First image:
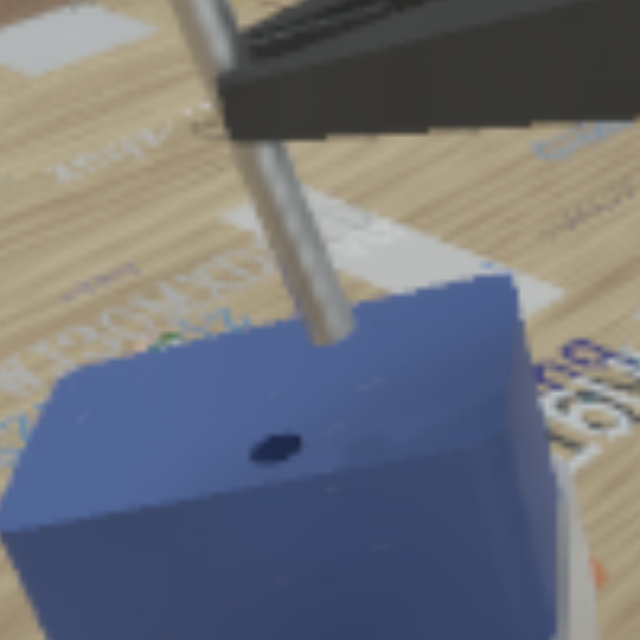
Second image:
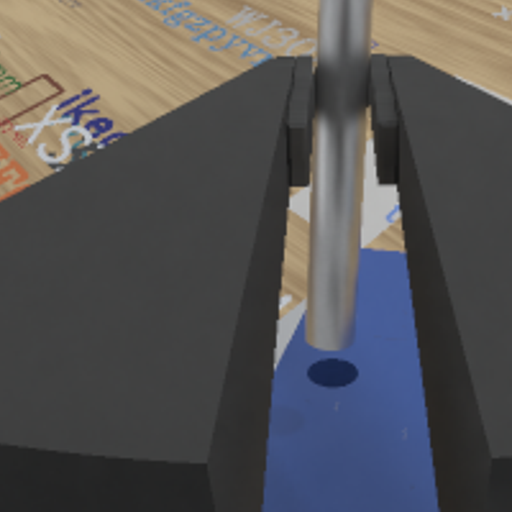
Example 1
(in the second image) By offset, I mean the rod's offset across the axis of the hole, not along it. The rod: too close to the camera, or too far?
Too close

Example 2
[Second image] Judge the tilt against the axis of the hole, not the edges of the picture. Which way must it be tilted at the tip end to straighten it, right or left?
right

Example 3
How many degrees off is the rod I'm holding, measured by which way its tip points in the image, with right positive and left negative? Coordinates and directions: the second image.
-2°

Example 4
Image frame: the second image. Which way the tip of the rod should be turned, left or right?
It should be turned to the right.

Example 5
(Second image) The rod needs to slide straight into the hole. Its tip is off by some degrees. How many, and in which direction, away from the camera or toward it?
5 degrees, toward the camera.
